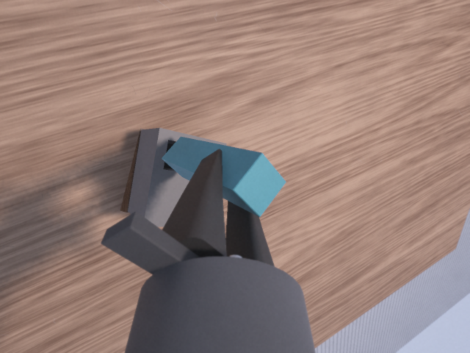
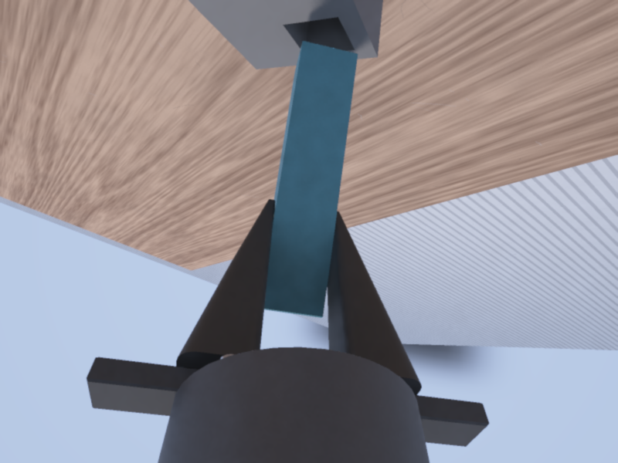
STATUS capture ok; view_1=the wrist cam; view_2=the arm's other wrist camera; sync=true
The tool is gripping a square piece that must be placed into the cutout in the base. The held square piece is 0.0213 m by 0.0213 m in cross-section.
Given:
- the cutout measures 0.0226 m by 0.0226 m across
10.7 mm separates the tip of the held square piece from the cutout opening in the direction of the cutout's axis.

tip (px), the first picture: (181, 156)
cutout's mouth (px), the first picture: (179, 157)
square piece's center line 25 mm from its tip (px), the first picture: (194, 161)
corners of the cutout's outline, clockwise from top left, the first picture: (168, 139), (195, 145), (190, 173), (163, 169)
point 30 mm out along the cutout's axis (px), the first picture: (196, 159)
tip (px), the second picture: (324, 62)
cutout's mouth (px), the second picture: (320, 37)
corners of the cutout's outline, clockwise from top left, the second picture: (282, 24), (338, 16), (354, 49), (305, 55)
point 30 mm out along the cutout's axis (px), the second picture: (312, 109)
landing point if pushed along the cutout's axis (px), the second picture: (327, 37)
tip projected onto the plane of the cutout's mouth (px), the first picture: (175, 156)
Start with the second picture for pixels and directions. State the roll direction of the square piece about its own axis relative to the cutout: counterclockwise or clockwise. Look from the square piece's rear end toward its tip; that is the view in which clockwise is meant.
clockwise
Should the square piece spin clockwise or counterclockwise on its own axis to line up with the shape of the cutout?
counterclockwise
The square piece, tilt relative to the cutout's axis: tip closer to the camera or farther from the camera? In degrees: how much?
4.3° farther
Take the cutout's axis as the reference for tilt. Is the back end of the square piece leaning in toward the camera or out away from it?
toward
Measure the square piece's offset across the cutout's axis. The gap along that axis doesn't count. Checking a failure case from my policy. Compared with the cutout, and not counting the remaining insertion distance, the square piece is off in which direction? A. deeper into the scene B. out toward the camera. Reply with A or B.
B
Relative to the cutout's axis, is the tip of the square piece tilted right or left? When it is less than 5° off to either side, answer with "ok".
ok
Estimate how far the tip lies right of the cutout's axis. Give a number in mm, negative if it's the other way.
2.9
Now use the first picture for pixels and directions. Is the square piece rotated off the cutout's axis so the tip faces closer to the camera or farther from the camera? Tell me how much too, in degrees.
0.0°
